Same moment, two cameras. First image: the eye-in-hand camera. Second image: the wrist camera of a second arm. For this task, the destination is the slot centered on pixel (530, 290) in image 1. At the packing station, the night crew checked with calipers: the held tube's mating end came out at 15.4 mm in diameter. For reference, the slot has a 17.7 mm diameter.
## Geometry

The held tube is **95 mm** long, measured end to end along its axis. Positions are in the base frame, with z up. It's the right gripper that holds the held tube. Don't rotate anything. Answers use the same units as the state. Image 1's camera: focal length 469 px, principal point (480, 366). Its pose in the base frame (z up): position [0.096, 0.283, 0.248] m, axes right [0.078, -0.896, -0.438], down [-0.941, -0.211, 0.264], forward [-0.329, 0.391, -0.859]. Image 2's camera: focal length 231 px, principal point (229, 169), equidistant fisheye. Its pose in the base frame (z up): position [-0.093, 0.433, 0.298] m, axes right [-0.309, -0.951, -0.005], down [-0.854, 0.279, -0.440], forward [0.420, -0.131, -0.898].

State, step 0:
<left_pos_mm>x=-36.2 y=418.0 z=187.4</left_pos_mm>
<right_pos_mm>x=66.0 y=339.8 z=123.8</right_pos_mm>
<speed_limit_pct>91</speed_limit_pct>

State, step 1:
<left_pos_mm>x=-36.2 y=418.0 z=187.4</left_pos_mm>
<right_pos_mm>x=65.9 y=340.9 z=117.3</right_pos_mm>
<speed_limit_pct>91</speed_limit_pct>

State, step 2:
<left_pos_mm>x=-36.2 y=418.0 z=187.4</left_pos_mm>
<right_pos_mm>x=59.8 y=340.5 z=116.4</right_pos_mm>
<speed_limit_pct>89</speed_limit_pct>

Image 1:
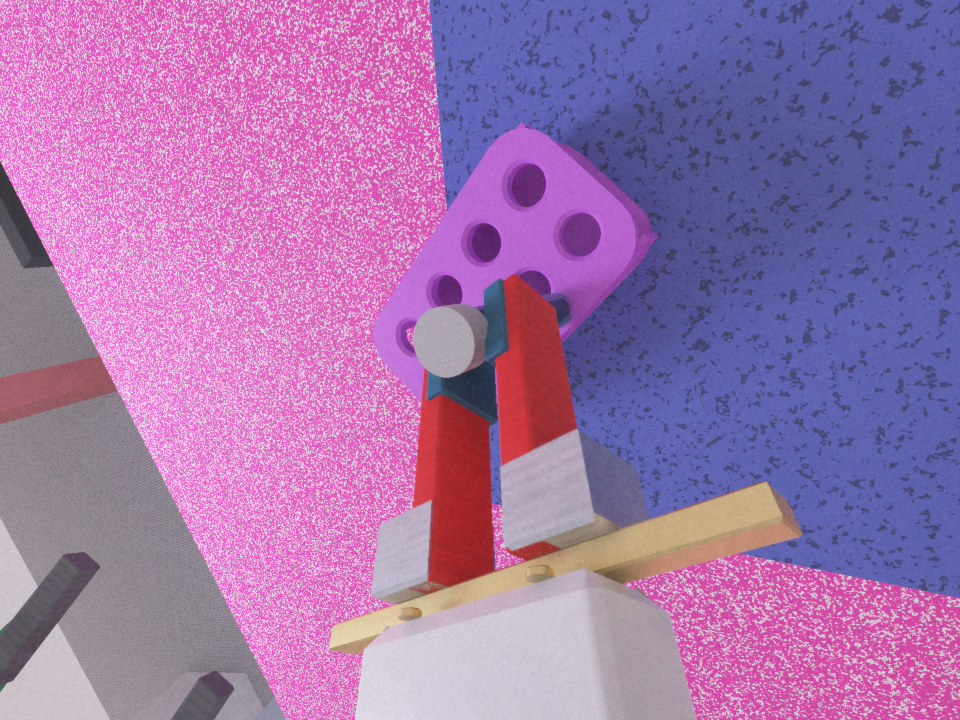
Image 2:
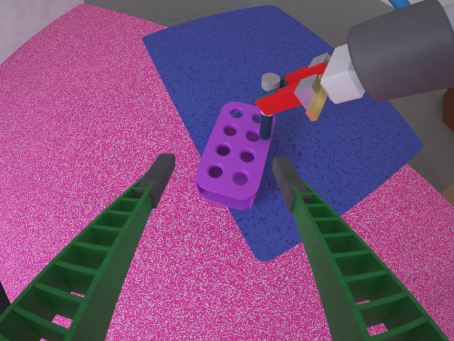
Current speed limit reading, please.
89%
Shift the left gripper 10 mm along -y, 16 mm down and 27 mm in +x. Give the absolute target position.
x=-9.2 y=408.0 z=171.4
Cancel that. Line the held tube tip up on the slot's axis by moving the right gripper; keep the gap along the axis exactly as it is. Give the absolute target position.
x=66.4 y=353.6 z=116.4
